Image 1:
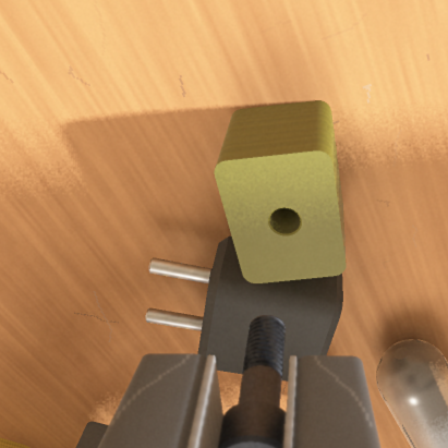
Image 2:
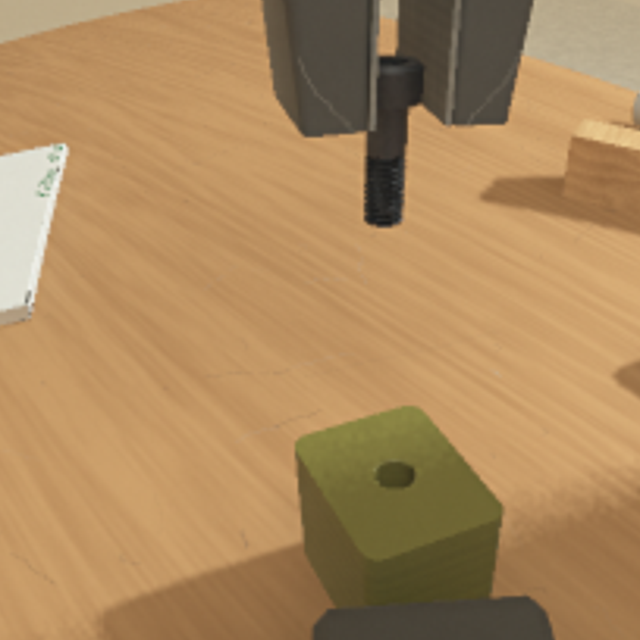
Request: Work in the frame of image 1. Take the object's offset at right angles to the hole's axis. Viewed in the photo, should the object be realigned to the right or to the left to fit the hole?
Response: Right

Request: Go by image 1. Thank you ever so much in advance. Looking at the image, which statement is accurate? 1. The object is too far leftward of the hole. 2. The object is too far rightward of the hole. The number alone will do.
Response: 1

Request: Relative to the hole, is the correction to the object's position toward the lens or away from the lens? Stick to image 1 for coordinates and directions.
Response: Away from the lens

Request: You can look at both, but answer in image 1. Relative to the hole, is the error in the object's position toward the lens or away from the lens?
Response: Toward the lens
